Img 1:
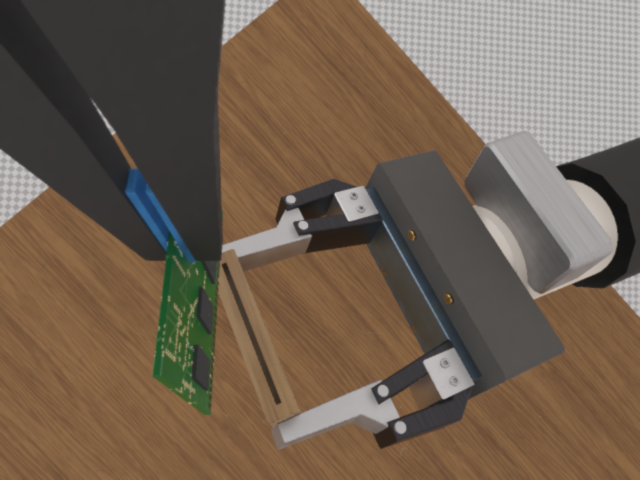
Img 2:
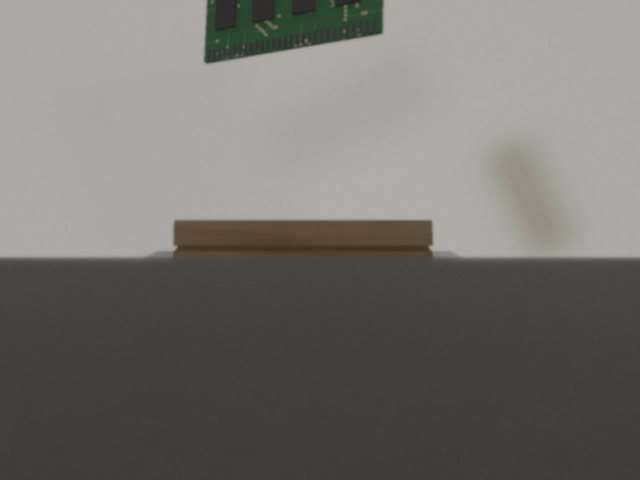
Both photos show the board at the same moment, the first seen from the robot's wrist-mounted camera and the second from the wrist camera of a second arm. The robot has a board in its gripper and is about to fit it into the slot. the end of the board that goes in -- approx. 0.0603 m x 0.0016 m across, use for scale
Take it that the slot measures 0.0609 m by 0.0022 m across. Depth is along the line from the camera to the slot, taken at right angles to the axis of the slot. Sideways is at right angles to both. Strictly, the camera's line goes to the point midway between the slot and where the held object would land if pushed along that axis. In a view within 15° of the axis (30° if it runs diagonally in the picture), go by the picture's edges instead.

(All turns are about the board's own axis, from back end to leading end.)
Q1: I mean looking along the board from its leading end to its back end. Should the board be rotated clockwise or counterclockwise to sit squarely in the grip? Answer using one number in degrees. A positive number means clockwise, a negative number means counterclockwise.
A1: -2
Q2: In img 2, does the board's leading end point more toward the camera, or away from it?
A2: toward
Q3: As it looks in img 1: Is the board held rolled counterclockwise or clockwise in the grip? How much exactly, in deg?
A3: counterclockwise, 2°
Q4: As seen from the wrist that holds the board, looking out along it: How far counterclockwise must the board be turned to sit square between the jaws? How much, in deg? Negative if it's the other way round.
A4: -2
